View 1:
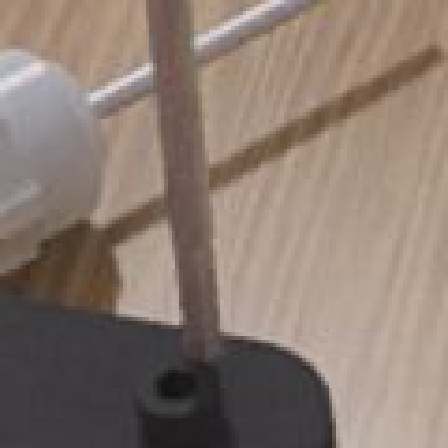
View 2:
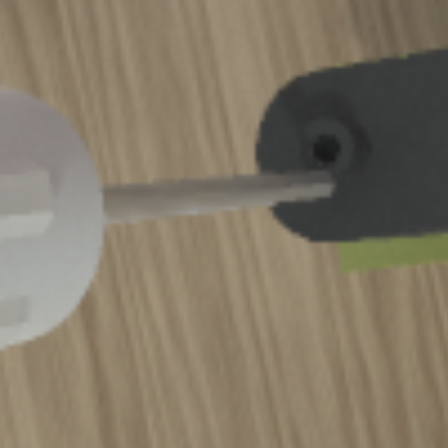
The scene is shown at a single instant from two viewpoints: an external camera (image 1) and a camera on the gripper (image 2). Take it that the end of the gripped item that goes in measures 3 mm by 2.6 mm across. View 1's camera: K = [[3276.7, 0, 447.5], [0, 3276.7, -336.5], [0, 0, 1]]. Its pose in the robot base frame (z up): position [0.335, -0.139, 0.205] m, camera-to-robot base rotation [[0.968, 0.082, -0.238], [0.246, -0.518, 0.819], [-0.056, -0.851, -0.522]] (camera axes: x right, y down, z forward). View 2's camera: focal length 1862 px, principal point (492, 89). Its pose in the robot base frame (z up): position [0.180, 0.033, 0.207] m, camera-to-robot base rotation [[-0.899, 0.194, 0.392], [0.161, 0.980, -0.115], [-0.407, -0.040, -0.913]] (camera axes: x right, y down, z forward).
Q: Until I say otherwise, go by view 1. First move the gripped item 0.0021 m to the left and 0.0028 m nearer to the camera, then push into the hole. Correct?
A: Not yet. Tilt the gripped item's tail end 2 degrees nearer to the camera, pivoting on its tip. Turn it 3 degrees anticlockwise, as seen from its tail end. Then make that move, and slide it straight in.
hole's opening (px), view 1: (177, 384)
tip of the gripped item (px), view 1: (204, 350)
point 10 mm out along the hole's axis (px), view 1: (162, 275)
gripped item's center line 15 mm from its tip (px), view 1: (186, 178)
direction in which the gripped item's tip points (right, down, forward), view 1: [0.04, 0.87, 0.49]
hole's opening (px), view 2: (326, 148)
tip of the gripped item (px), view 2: (322, 183)
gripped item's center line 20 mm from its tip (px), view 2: (212, 194)
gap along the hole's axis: 0.0002 m
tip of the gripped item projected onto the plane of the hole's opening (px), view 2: (323, 183)
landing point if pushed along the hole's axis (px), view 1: (204, 352)
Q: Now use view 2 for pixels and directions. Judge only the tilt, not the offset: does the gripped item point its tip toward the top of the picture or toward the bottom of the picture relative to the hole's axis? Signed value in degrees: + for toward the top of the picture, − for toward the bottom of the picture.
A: 2
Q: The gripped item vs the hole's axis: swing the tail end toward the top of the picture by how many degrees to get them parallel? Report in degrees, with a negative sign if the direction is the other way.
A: 2
